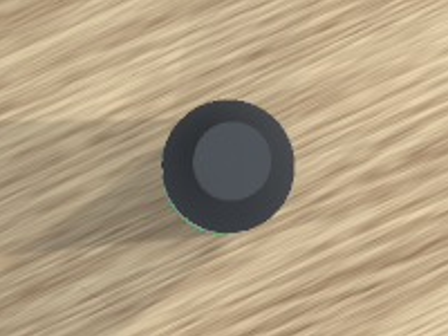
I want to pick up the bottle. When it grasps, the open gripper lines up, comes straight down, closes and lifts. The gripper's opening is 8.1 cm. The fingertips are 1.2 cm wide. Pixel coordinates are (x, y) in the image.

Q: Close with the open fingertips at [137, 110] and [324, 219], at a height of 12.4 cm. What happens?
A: It's held firmly, and lifts cleanly.
